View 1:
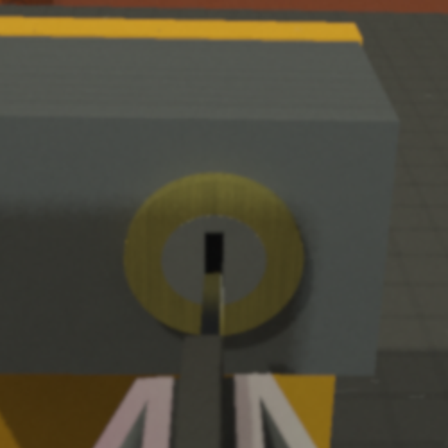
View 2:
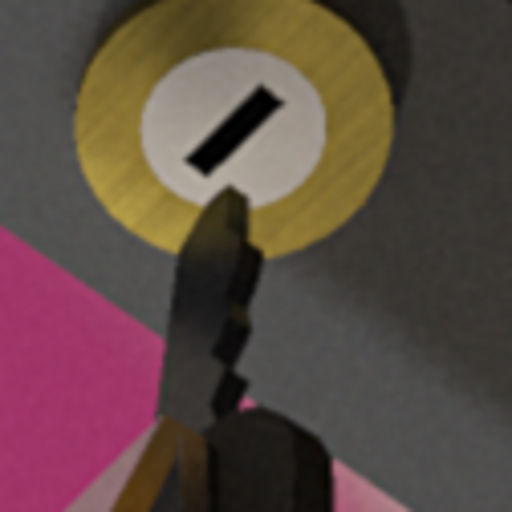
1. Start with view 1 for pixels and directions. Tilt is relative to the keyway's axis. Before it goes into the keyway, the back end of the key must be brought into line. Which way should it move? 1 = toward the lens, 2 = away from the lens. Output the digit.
2
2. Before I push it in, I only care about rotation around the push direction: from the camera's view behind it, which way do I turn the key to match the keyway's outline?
Clockwise
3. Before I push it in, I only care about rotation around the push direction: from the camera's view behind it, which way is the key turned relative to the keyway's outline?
Counterclockwise
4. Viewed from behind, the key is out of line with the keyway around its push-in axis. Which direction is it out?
Counterclockwise
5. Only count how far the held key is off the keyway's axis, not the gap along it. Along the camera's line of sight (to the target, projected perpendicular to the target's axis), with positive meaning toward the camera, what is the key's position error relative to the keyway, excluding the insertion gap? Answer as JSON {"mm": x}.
{"mm": 0.8}
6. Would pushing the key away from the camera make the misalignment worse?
No
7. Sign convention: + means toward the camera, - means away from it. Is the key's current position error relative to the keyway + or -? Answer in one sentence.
The error is +.
